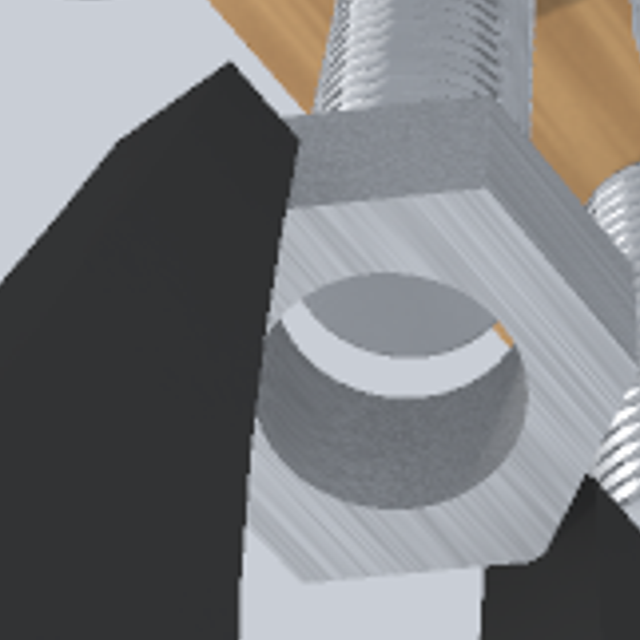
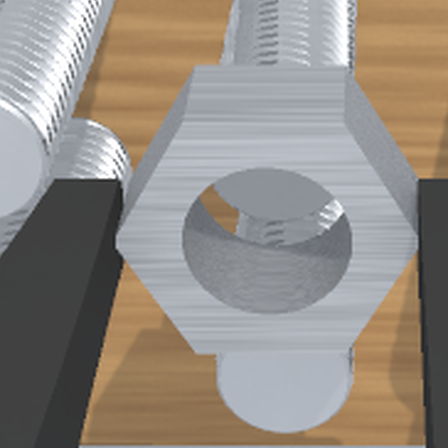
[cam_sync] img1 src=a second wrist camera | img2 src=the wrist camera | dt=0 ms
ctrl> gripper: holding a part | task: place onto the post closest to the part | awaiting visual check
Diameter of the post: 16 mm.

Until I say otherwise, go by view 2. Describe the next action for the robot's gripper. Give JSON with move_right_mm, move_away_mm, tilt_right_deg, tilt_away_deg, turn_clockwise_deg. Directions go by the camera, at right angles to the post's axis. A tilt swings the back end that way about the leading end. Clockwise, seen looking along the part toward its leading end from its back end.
{"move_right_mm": 0.0, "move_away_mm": 0.0, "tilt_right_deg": 0, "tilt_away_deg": 0, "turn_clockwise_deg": 0}
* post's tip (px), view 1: (405, 259)
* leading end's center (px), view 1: (402, 287)
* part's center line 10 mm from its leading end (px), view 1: (393, 364)
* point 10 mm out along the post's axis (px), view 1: (396, 333)
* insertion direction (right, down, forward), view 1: [0.00, -0.49, 0.87]
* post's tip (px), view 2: (276, 160)
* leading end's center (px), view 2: (274, 177)
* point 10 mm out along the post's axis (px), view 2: (271, 205)
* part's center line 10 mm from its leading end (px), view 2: (269, 224)
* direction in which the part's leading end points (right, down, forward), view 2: [0.00, -0.48, 0.88]
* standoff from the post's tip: 3.9 mm
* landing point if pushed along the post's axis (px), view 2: (276, 160)
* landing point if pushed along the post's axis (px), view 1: (405, 259)
